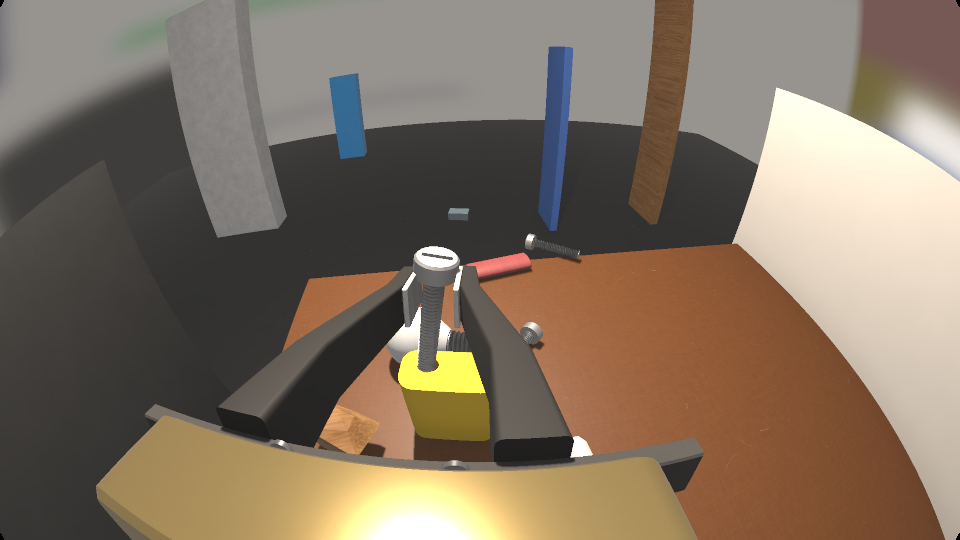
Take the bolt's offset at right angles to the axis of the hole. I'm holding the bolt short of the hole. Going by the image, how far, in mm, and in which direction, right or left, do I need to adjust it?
3 mm, right
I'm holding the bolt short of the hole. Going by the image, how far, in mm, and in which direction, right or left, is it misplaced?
3 mm, left
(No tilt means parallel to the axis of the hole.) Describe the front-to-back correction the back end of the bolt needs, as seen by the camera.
Leaning toward the camera
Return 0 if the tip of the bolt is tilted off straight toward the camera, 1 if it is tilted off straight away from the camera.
0
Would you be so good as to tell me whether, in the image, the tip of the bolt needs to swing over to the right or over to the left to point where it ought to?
It needs to swing 11° over to the right.
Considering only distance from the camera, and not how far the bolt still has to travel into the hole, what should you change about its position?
Move it farther from the camera
